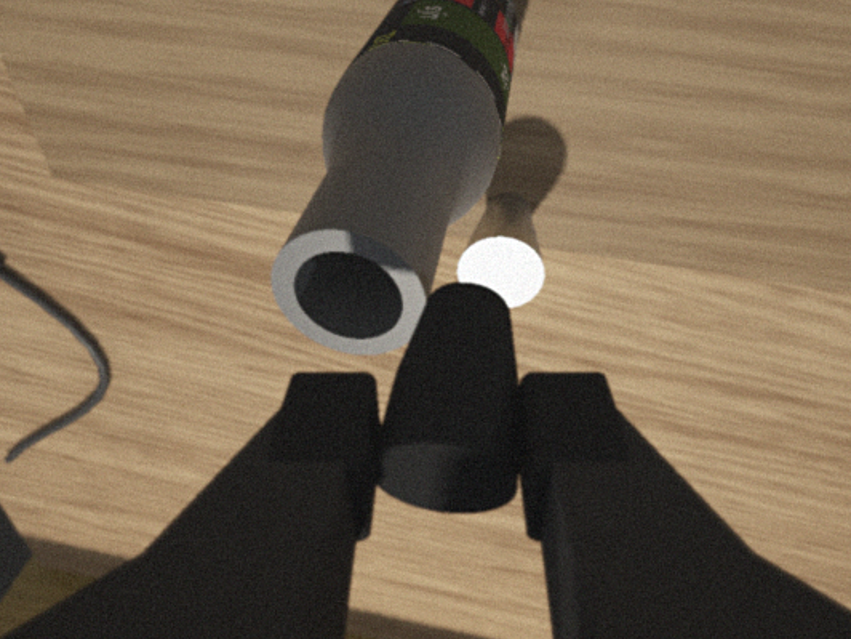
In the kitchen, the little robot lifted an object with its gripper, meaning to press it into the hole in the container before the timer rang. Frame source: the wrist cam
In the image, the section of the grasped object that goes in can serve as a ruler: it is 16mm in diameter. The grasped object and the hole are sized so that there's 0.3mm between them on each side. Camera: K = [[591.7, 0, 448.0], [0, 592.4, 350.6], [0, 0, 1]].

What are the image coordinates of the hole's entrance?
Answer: (348, 298)
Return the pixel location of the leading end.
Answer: (467, 311)
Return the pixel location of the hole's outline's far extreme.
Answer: (340, 336)
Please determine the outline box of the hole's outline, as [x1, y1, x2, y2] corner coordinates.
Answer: [293, 251, 403, 339]
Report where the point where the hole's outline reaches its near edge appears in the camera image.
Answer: (356, 254)
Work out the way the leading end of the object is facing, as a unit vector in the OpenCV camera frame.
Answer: [0.13, -0.77, 0.62]
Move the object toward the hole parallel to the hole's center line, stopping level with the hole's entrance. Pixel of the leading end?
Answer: (469, 301)
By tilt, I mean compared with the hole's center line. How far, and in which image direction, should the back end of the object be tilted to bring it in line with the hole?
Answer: 2° to the left
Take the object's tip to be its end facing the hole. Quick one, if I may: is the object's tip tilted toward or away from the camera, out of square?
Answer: Toward
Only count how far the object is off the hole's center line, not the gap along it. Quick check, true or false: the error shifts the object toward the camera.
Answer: True
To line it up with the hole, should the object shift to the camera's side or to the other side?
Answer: the other side
